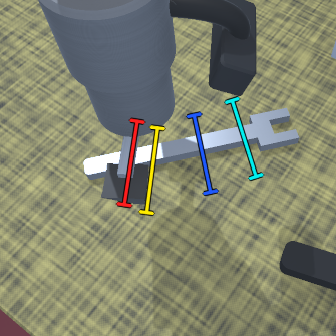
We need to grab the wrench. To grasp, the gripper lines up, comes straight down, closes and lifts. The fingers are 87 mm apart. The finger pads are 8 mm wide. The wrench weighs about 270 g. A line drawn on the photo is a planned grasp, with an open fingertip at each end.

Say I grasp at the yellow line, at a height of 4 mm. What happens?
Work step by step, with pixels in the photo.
Open fingertips: (146, 212) and (157, 128)
Way in: clear.
The fingers overlap it by 6 mm from their tips.
Width at the pads: 19 mm
Once gripped, the pads press on it about 20° from head-on.
Weight: about 270 g
Center of mass: (201, 145), 45 mm horizontally from the middle of where it's gripped
That's more twist than the pads can resist.
Answer: It swings in the fingers, since they grip too far from its center of mass.
